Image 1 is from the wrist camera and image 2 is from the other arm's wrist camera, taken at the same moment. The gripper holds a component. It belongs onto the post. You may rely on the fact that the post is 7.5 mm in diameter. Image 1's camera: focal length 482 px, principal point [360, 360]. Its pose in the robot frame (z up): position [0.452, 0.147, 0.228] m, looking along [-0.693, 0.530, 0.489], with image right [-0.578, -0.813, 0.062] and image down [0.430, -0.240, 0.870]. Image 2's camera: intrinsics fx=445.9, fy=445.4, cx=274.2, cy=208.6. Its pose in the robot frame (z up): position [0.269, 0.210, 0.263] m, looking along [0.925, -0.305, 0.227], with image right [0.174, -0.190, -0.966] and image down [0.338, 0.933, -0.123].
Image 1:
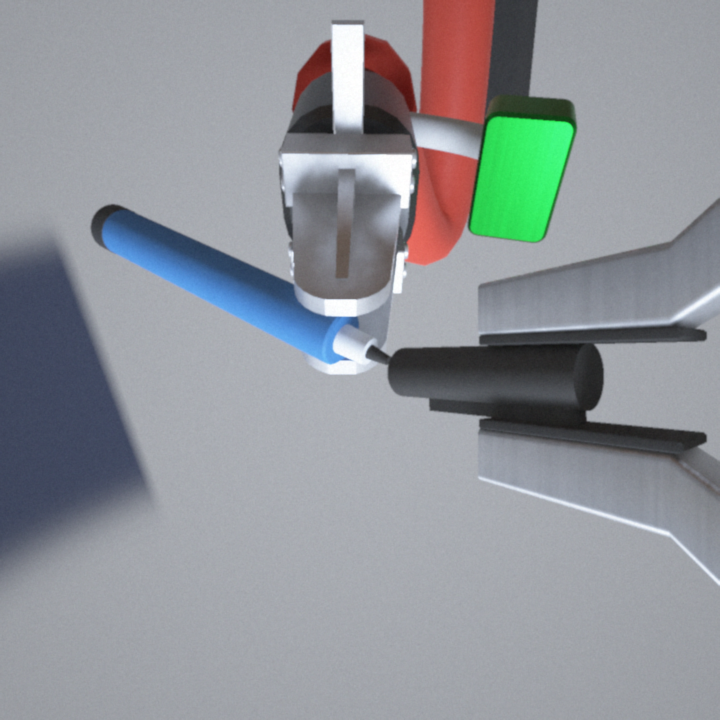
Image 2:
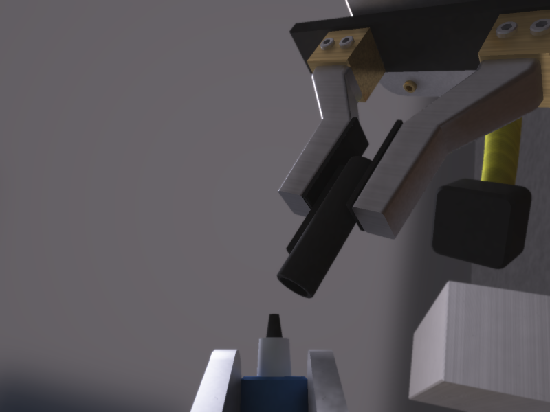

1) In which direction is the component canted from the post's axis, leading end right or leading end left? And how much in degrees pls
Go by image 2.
left, 32 degrees

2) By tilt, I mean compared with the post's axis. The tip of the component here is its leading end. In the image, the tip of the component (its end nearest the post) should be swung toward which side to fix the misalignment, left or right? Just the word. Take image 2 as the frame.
right
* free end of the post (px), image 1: [388, 360]

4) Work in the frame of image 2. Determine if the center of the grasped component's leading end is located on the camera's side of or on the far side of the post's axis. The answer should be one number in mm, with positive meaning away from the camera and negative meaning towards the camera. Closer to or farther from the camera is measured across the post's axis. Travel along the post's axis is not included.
+5.4
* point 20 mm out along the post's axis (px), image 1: [466, 398]
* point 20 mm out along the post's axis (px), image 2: [274, 230]
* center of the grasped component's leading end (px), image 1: [403, 372]
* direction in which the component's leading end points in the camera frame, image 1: [-0.65, 0.00, 0.76]
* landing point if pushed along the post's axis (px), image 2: [294, 317]
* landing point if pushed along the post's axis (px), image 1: [375, 358]
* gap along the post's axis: 7.2 mm
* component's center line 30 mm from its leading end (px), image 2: [350, 193]
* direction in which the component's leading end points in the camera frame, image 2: [-0.52, 0.78, -0.35]
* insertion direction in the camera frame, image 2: [0.00, 0.94, -0.34]

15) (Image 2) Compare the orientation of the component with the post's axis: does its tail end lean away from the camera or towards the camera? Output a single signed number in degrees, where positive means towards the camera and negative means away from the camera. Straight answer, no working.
-5
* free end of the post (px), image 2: [274, 314]
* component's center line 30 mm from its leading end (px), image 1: [534, 375]
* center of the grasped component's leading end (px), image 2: [294, 287]
